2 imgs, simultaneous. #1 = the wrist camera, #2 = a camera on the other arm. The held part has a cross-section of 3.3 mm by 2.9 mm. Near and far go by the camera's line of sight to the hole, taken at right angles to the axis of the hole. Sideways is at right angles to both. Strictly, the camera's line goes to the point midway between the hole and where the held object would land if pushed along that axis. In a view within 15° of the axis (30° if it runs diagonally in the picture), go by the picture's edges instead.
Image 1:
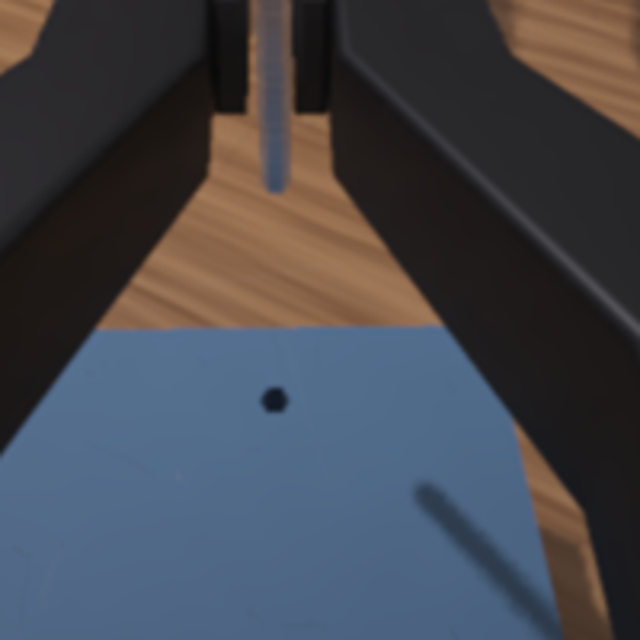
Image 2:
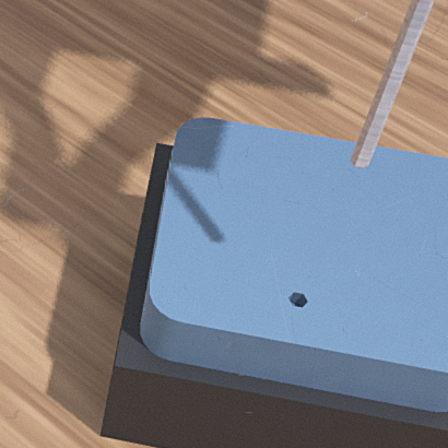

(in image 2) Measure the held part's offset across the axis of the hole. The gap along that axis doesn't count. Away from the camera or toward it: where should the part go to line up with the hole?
Toward it
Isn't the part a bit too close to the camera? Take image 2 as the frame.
No
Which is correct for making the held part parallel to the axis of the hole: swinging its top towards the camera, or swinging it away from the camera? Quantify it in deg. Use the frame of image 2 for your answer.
14° towards
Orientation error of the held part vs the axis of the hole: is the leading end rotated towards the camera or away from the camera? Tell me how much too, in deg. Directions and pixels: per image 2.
14° towards
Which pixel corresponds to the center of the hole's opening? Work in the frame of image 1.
[274, 400]
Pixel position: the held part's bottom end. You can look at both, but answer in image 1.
[275, 183]
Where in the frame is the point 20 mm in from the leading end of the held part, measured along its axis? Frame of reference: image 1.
[273, 75]
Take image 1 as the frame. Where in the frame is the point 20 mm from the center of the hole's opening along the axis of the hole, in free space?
[275, 300]
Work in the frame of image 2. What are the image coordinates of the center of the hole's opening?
[298, 299]
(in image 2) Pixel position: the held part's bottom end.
[359, 163]
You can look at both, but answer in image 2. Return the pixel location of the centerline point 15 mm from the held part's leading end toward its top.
[388, 87]
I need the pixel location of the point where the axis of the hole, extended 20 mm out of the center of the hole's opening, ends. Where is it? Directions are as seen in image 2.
[325, 240]
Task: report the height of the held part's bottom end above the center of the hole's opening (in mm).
40.8
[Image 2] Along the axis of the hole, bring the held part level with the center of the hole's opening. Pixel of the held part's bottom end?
[298, 296]
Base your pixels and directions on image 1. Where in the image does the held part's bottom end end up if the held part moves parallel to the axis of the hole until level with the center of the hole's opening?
[275, 406]
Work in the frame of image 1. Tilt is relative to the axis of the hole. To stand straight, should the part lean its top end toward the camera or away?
away
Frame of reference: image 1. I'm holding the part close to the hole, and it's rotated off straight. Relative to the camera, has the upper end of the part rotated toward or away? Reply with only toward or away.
toward
